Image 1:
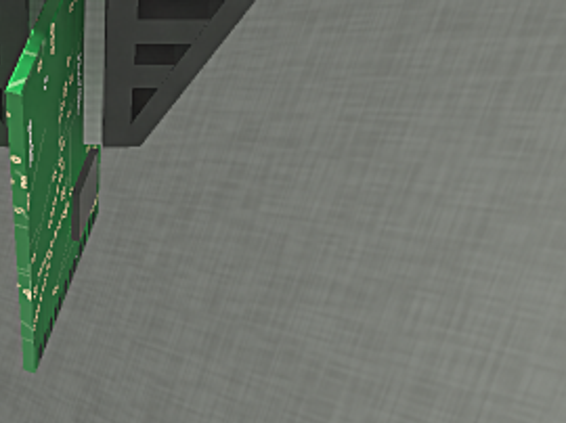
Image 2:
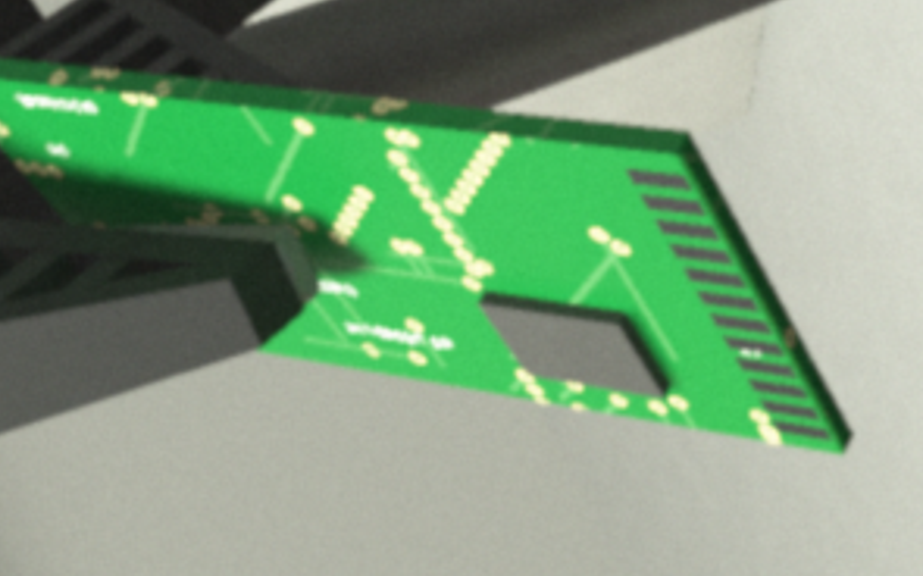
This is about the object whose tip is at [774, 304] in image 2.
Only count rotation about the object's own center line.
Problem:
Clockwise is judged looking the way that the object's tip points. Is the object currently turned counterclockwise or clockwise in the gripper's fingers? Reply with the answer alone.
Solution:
Clockwise
